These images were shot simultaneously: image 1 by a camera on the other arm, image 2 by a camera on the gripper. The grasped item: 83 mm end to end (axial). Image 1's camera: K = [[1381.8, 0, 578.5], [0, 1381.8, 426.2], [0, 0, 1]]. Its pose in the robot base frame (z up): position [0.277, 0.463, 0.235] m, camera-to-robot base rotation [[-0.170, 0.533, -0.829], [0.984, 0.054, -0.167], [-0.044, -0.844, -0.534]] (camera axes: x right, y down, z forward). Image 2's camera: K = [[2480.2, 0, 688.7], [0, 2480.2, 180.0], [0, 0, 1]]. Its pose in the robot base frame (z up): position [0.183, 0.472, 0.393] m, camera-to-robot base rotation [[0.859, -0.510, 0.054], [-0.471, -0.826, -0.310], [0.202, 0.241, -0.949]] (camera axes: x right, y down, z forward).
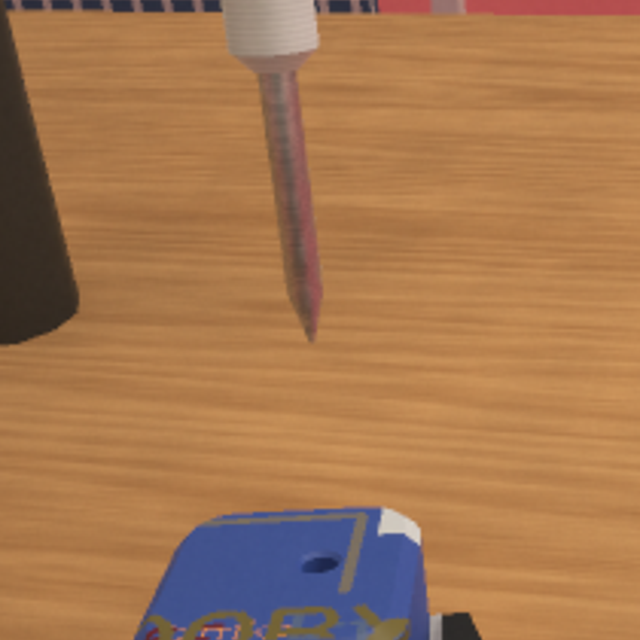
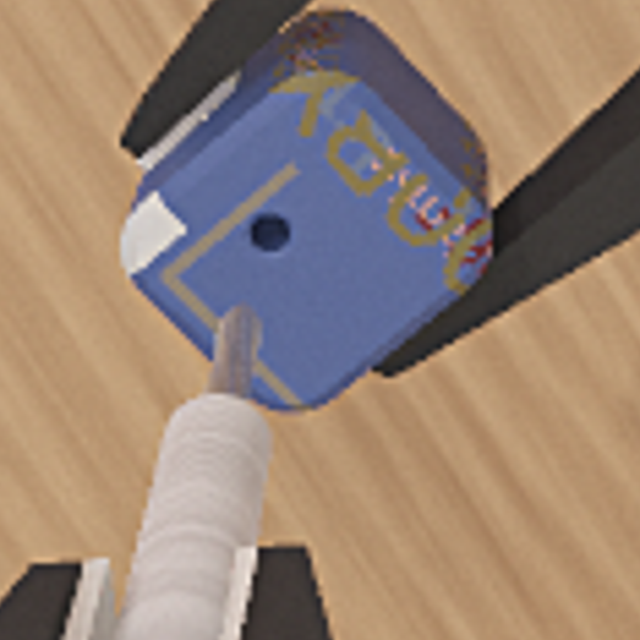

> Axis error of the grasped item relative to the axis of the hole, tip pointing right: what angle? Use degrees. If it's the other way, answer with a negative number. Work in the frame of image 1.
0
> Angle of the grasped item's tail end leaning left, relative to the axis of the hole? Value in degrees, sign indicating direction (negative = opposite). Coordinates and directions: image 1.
0
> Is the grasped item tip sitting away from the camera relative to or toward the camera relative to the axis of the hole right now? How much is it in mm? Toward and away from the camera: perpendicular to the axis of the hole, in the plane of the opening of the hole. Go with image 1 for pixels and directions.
Toward, 2.4 mm
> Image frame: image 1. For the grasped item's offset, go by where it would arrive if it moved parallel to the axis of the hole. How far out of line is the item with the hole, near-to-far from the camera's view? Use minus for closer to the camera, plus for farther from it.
-2.4 mm
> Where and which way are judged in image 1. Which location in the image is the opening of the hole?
[319, 561]
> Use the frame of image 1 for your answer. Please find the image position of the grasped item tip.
[312, 342]
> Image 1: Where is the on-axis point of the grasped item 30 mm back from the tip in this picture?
[275, 59]
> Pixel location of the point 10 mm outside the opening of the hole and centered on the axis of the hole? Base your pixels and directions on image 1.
[308, 486]
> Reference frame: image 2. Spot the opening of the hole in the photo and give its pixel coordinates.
[269, 235]
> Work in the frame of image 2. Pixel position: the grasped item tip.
[245, 304]
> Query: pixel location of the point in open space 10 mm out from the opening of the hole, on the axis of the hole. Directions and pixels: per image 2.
[263, 269]
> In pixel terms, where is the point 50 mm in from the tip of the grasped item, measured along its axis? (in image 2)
[197, 548]
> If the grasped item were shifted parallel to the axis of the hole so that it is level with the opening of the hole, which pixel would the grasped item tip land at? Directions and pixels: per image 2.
[264, 205]
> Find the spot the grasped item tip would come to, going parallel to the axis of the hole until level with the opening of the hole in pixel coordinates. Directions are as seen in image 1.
[341, 568]
